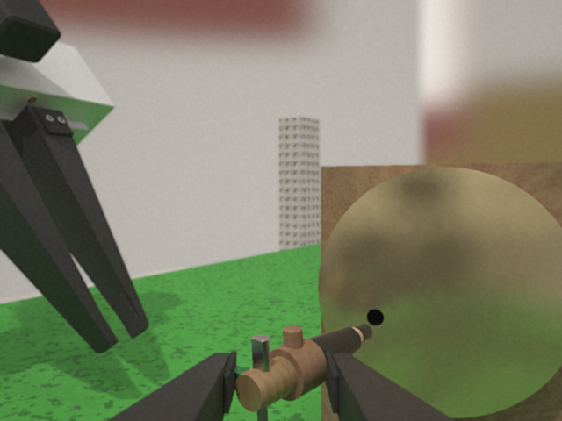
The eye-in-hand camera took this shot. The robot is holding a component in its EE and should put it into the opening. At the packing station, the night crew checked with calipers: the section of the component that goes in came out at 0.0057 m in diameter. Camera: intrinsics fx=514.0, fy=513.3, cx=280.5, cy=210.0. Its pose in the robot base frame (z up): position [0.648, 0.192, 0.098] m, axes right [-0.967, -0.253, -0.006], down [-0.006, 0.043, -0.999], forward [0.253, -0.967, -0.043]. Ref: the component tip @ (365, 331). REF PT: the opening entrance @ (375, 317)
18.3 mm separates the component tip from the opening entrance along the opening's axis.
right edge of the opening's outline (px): (384, 318)
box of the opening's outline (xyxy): [366, 308, 384, 326]
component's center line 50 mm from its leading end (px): (249, 392)
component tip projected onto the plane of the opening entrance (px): (370, 317)

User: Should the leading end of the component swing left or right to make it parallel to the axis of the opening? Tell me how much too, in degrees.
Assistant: left, 27 degrees

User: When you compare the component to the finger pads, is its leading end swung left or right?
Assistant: right

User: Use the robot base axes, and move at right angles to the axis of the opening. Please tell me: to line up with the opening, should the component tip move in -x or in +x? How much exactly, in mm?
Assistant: -x, 1.7 mm

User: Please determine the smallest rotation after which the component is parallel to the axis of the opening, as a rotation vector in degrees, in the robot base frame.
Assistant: [5, 0, 27]

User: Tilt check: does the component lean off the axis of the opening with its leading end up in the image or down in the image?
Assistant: up

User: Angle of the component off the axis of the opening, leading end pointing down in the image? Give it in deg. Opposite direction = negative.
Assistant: -5

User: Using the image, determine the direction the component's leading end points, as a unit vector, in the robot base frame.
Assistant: [-0.46, -0.89, 0.08]

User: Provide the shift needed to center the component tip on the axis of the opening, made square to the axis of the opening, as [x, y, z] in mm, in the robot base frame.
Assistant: [-1.7, 0.0, 0.0]
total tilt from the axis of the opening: 28 degrees
